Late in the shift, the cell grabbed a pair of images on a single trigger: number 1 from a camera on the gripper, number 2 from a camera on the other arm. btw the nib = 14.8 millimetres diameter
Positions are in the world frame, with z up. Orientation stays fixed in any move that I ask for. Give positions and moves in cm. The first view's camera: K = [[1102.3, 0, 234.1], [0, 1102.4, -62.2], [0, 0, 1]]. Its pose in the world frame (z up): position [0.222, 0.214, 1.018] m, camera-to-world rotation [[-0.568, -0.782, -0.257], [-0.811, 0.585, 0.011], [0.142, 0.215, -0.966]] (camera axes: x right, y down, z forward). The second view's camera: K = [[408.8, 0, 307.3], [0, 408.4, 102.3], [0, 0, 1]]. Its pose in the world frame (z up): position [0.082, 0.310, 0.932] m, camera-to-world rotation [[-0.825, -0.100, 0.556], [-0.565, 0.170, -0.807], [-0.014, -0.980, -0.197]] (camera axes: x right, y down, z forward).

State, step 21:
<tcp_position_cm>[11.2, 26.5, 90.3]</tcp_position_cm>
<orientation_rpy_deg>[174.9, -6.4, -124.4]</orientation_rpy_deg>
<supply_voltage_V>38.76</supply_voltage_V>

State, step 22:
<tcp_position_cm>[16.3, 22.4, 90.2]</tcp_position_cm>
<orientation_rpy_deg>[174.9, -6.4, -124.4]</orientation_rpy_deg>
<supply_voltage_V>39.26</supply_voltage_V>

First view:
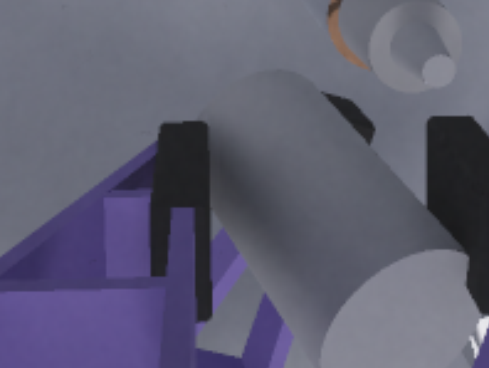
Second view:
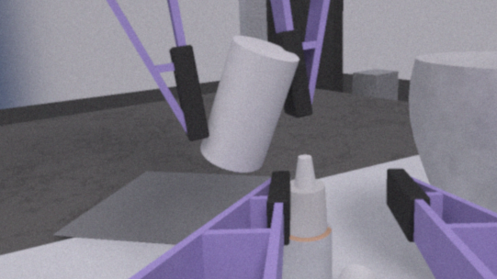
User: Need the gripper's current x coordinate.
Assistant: 16.3 cm
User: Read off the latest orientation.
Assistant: [174.9, -6.4, -124.4]
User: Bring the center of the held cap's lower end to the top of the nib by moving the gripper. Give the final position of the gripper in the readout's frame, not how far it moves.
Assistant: [15.3, 20.1, 89.7]
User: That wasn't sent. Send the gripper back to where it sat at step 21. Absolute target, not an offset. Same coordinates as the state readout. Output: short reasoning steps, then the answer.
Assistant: Now at [16.3, 22.4, 90.2]
Move by [-5.1, 4.1, 0.1]
x: 16.3 - 5.1 = 11.2
y: 22.4 + 4.1 = 26.5
z: 90.2 + 0.1 = 90.3
=> [11.2, 26.5, 90.3]
